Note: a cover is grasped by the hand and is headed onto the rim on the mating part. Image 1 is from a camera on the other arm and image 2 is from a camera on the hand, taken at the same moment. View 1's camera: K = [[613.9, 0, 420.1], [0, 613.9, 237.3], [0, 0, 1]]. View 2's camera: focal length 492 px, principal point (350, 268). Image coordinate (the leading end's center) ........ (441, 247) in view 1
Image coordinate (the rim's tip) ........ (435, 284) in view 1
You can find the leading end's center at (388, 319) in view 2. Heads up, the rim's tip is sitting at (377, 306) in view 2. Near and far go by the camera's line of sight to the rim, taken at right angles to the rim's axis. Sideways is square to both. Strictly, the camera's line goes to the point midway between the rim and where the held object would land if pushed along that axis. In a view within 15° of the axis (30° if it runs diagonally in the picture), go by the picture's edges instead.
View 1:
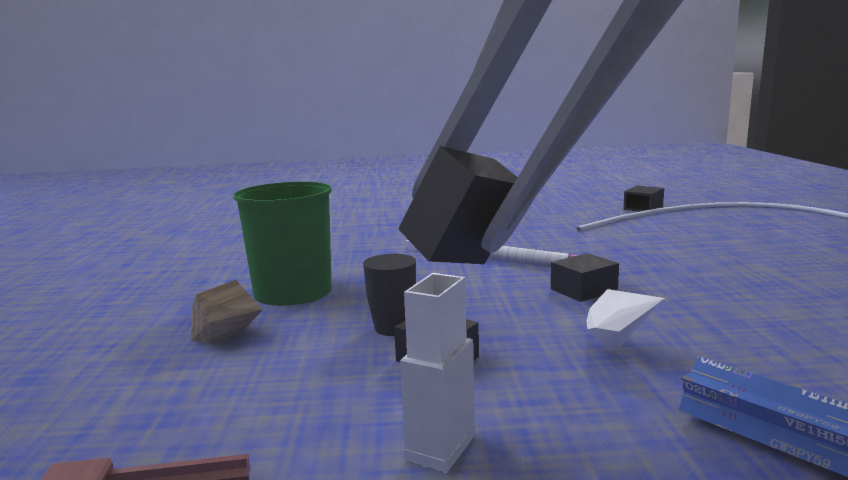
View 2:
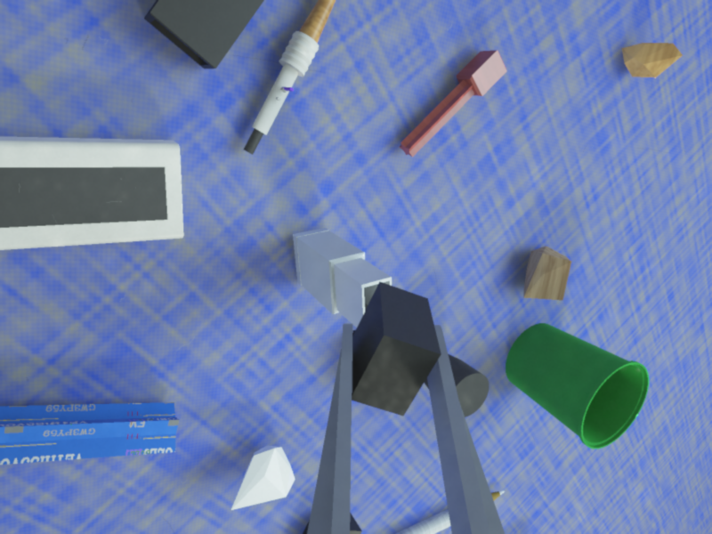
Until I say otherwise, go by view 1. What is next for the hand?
Swing the cover's rear end 28 degrees to the left and 8 degrees away from the viewer, pivoting on its leading end. Turn it 23 degrees anticlockwise, as seen from its rear end. Move the cover 2.2 mm to the left and 3.2 mm away from the viewer. Then guide it straight on.
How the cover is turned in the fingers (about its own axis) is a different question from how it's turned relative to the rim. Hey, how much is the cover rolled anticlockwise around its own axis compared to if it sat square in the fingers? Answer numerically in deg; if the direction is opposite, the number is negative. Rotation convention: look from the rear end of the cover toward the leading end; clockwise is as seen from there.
-21
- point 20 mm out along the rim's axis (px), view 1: (433, 220)
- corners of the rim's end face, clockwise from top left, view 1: (404, 291), (432, 272), (465, 277), (438, 297)
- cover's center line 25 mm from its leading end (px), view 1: (481, 174)
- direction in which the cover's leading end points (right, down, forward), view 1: [-0.43, 0.82, 0.37]
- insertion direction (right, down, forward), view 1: [0.04, 0.96, 0.27]
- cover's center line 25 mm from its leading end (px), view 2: (393, 371)
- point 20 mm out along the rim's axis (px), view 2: (410, 331)
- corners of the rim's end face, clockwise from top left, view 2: (361, 284), (391, 277), (392, 325), (364, 334)
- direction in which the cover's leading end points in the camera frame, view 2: [0.01, -0.48, 0.88]
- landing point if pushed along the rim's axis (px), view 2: (368, 303)
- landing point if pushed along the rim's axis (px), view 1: (442, 287)
